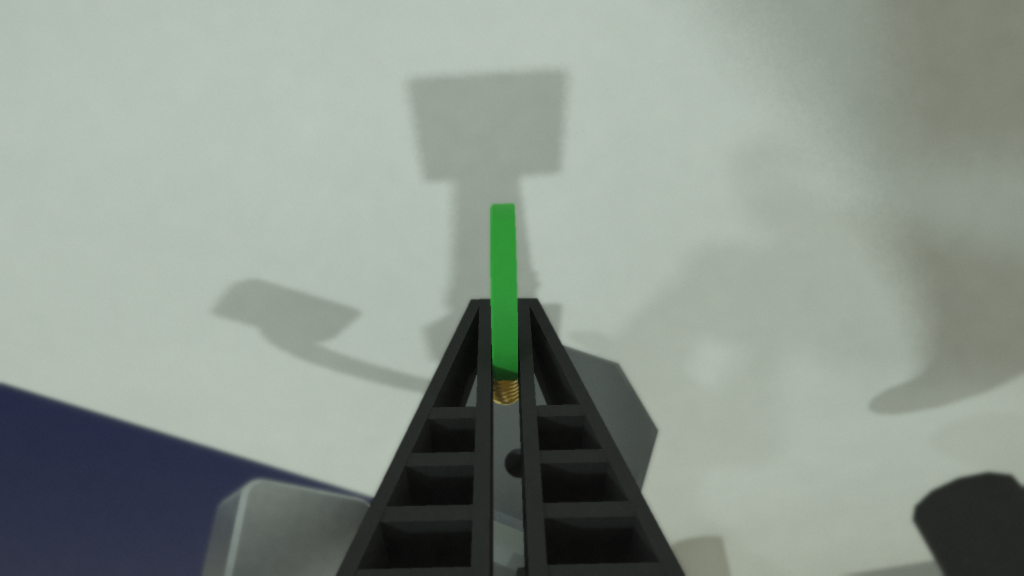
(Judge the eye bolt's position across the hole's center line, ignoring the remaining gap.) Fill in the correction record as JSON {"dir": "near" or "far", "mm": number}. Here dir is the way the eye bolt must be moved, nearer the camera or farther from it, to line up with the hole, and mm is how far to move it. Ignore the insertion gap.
{"dir": "near", "mm": 3}
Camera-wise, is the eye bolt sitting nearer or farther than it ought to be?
farther
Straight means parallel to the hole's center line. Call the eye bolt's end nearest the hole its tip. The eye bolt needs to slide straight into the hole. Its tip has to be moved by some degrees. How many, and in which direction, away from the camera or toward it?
16 degrees, away from the camera.
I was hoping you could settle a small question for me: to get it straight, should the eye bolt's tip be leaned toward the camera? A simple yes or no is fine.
No
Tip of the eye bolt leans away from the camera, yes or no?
No
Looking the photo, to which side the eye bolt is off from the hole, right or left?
Left
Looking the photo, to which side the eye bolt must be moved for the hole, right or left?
Right
